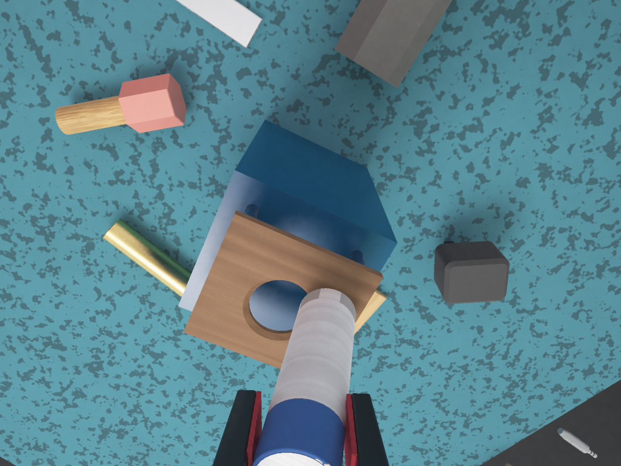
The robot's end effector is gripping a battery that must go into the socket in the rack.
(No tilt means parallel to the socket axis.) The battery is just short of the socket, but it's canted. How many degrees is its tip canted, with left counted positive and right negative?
-8°
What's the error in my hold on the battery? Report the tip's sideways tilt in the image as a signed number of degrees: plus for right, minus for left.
8°
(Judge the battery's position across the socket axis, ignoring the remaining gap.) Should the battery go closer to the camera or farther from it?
Farther
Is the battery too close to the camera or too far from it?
Too close
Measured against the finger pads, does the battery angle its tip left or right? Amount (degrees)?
right, 8°
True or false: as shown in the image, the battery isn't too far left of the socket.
True
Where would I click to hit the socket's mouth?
(279, 310)
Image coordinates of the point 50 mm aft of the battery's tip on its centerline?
(307, 416)
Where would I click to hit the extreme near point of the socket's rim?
(280, 282)
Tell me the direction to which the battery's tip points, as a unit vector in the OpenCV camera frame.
[0.14, -0.39, 0.91]
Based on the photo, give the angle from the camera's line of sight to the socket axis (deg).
34°
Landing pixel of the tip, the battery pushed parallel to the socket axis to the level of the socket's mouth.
(327, 310)
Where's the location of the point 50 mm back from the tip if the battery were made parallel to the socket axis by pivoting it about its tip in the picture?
(332, 417)
